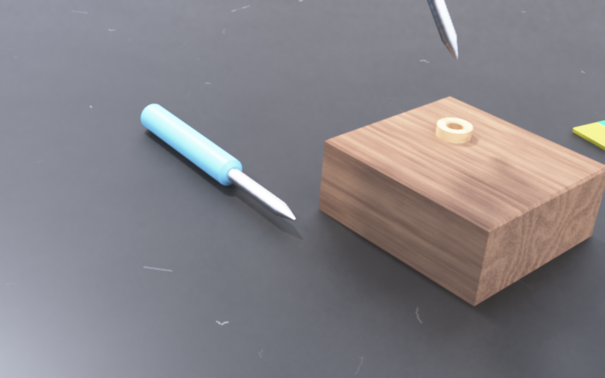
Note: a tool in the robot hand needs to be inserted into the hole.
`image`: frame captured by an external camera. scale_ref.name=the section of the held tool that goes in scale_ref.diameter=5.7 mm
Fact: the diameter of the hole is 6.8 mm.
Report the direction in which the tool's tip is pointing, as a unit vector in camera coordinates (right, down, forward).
[0.38, 0.89, 0.25]
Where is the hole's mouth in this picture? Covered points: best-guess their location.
(454, 125)
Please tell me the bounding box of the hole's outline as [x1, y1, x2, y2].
[446, 121, 463, 129]
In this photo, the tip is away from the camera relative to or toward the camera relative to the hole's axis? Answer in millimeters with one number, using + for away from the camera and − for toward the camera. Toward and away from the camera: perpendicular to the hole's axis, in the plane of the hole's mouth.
+2
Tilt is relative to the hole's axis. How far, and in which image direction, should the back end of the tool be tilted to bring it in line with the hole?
29° to the right
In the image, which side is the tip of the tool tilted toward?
Right
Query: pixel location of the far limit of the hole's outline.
(455, 121)
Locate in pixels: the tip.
(457, 59)
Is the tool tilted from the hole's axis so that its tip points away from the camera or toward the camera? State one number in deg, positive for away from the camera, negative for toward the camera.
-8
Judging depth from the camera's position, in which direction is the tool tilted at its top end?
Away from the camera's position
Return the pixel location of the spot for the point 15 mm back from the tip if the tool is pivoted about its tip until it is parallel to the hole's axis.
(463, 20)
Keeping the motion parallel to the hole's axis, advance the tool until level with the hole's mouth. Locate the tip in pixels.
(446, 121)
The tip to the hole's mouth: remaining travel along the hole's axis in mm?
25 mm
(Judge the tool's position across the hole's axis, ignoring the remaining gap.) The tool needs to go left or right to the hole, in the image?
Right
